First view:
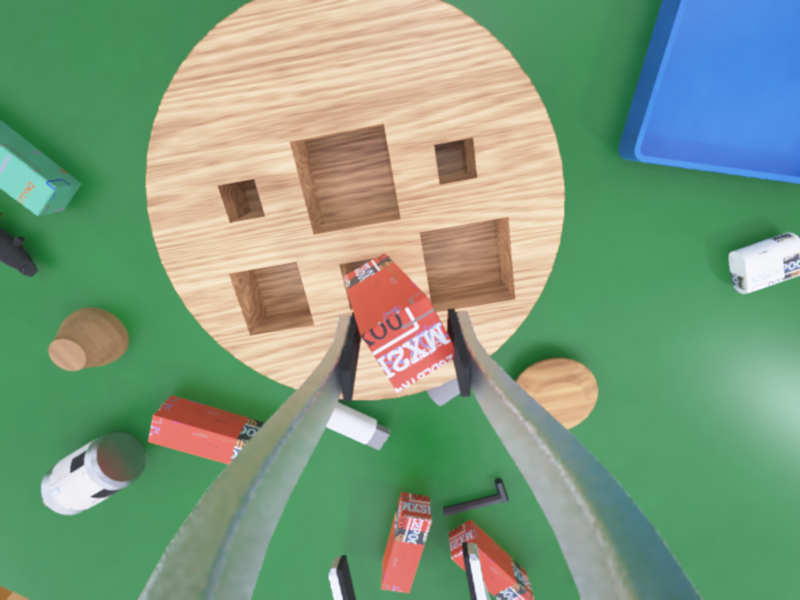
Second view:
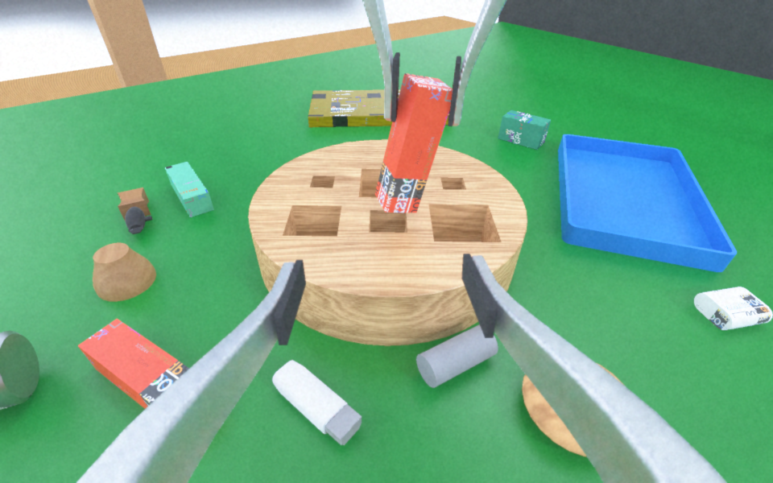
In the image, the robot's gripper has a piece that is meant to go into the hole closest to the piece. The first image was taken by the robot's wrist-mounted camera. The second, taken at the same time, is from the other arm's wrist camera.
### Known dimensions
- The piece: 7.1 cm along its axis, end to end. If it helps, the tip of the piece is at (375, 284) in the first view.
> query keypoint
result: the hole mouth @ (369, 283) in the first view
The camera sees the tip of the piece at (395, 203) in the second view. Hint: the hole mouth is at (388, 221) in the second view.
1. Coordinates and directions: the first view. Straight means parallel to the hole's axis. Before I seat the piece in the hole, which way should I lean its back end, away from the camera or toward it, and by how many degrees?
Away from the camera, by 8.1 degrees.
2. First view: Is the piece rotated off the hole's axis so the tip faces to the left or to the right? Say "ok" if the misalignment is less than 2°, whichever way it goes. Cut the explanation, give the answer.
Left
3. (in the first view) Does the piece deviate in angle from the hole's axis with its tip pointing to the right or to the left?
Left
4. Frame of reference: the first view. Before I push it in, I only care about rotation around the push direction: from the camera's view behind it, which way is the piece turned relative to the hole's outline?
Counterclockwise
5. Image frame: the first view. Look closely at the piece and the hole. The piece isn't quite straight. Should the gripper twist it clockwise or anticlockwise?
clockwise
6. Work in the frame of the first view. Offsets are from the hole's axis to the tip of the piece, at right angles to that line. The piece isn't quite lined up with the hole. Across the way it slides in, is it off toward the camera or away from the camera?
toward
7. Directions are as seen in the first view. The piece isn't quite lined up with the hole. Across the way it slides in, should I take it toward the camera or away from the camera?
away
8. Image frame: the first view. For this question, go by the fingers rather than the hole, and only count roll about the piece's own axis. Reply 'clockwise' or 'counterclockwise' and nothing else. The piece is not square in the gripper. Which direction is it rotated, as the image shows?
counterclockwise
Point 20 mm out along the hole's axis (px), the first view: (365, 300)
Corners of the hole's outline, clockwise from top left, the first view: (339, 264), (389, 255), (398, 302), (350, 310)
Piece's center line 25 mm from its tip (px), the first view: (384, 300)
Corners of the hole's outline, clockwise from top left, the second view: (370, 210), (406, 210), (407, 232), (368, 232)
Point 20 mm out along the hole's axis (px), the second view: (388, 192)
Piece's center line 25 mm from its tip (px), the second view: (406, 165)
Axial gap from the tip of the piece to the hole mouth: 1.07 cm
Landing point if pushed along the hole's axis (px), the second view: (394, 218)
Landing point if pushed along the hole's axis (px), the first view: (376, 276)
